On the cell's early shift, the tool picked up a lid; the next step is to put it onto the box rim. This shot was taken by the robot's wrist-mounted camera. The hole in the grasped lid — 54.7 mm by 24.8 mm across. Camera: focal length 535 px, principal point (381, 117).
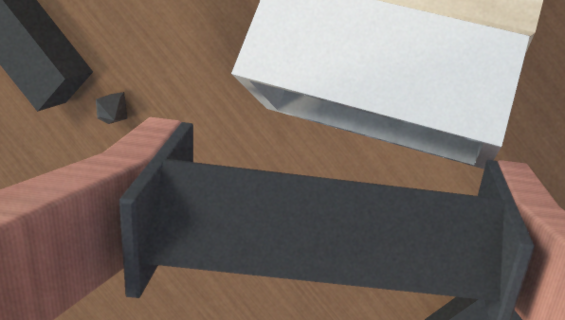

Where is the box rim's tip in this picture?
(367, 125)

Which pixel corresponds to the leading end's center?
(336, 189)

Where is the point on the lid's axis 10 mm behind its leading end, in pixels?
(329, 241)

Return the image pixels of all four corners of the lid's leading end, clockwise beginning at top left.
(164, 158), (504, 198), (464, 212), (202, 181)

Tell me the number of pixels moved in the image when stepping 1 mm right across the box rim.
4.8

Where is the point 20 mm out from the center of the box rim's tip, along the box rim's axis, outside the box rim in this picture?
(338, 217)

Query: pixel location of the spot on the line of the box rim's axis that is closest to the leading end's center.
(345, 193)

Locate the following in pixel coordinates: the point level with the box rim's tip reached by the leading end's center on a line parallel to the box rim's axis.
(359, 117)

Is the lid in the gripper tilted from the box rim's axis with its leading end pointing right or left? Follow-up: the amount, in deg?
10.8° left

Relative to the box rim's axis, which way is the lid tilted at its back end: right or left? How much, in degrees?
10.8° right

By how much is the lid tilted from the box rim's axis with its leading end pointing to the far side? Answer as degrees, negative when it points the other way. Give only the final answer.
2.0

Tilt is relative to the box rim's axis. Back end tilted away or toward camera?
toward

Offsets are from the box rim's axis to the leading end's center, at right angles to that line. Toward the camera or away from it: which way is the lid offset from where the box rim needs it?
Toward

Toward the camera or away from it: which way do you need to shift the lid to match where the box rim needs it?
Away

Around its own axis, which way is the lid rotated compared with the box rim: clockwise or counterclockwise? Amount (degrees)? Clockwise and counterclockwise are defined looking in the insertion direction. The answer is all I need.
10.6° clockwise

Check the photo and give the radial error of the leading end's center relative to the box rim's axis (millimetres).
4.7

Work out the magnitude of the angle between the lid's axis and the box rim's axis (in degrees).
11.0
